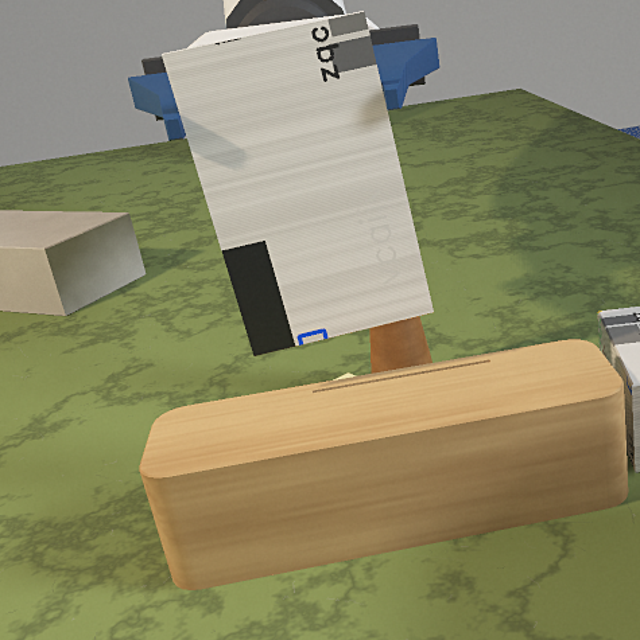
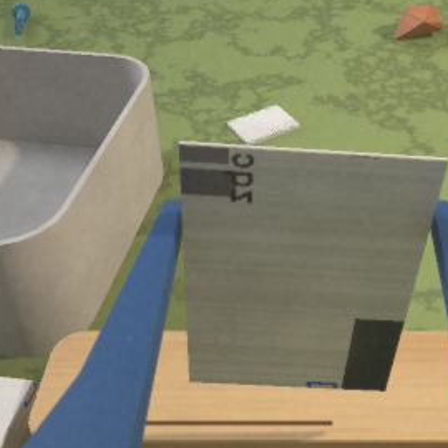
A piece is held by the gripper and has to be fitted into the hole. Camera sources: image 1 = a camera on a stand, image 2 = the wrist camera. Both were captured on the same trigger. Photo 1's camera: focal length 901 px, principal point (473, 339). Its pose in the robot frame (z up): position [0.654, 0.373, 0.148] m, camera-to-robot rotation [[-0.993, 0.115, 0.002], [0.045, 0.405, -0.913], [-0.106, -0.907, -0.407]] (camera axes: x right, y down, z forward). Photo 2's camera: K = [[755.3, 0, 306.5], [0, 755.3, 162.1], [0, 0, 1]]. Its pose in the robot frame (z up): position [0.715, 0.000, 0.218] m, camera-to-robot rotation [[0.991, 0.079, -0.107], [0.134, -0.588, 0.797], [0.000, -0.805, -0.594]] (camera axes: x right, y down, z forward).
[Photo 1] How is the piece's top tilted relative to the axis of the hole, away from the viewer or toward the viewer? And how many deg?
5° away
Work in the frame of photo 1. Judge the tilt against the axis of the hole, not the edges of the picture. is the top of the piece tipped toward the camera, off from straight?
no
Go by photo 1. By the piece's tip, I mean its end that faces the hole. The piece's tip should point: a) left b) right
a
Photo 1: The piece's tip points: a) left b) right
b
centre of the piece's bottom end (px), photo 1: (344, 334)
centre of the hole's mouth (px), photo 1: (402, 376)
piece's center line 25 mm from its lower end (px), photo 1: (323, 253)
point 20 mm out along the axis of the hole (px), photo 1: (392, 315)
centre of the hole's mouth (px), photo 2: (237, 422)
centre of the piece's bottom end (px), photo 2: (287, 385)
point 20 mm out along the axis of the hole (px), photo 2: (233, 378)
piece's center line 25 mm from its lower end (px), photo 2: (294, 331)
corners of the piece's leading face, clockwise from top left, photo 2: (194, 379), (380, 388), (380, 391), (194, 382)
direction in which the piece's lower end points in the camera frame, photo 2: [-0.08, 0.74, 0.67]
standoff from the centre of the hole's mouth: 16.9 mm
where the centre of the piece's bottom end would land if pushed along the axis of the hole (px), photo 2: (288, 422)
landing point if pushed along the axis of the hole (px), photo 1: (353, 384)
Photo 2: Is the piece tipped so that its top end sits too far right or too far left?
right
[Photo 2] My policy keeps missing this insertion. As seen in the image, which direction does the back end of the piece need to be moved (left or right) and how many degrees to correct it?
Left, 4 degrees
